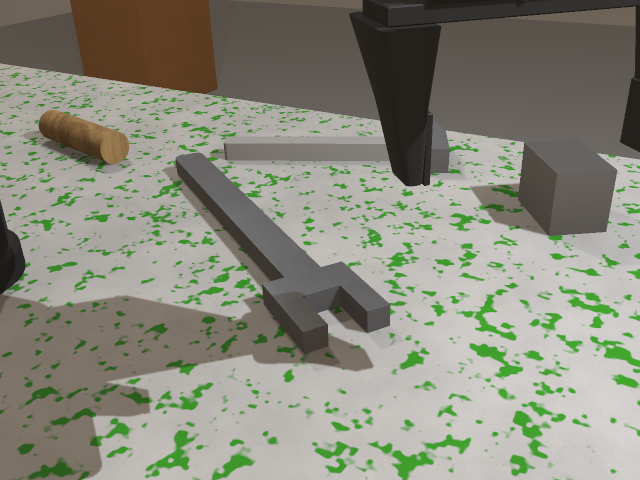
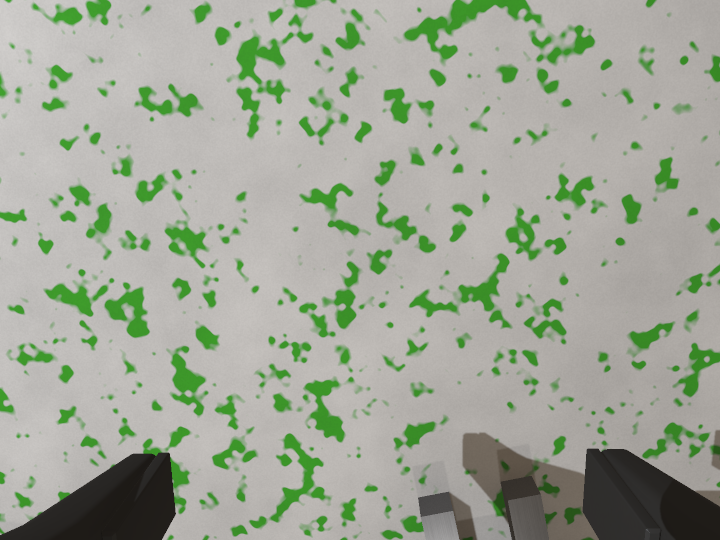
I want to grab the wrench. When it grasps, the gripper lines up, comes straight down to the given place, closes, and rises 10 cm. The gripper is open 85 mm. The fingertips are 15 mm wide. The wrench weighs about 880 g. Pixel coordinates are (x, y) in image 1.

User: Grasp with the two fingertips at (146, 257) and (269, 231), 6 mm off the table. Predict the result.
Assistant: A finger hits the wrench on the way in.
